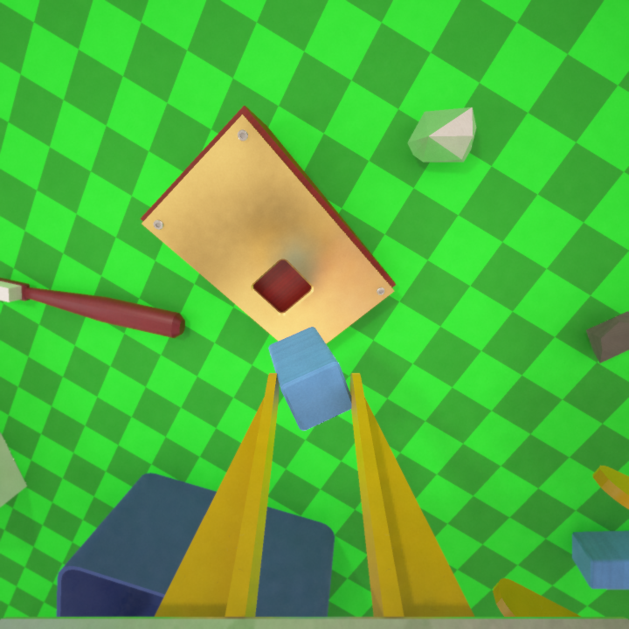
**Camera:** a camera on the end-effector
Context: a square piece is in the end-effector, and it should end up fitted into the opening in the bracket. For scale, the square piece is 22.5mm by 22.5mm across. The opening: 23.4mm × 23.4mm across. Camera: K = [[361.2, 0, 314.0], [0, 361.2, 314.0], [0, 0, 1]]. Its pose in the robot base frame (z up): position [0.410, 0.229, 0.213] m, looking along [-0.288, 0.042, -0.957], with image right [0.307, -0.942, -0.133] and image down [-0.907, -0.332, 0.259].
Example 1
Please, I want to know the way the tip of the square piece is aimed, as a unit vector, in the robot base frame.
[-0.02, 0.38, -0.92]
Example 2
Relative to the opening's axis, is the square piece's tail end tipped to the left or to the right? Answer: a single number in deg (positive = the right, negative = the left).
10
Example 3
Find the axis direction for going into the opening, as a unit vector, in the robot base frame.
[0.17, 0.28, -0.95]
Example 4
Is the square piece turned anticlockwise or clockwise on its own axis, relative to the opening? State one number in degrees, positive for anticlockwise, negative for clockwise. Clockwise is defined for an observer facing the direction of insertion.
-23
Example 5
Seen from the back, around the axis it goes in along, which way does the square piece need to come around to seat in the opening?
Counterclockwise
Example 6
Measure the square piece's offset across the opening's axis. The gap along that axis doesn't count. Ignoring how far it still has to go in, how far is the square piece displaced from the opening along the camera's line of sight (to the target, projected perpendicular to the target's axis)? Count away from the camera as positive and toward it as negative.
+14.3 mm
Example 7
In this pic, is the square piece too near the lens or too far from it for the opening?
Too far
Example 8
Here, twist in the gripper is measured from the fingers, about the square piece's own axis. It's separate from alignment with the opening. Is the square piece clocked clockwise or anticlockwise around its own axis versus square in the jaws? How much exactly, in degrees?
anticlockwise, 20 degrees
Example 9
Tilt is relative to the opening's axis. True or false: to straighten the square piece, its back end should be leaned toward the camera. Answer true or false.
false
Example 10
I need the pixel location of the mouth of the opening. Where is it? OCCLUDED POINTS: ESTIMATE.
(282, 288)
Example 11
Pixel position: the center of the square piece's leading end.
(299, 355)
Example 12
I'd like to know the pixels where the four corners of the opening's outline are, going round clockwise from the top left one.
(250, 287), (283, 258), (313, 289), (281, 316)
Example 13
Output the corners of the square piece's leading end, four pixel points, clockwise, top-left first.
(269, 346), (312, 327), (327, 363), (286, 382)
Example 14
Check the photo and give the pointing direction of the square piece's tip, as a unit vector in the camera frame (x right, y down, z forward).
[-0.25, -0.35, 0.91]
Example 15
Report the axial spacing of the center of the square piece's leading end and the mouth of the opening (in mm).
40.4 mm
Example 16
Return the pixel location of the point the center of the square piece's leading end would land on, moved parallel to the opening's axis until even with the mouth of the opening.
(296, 311)
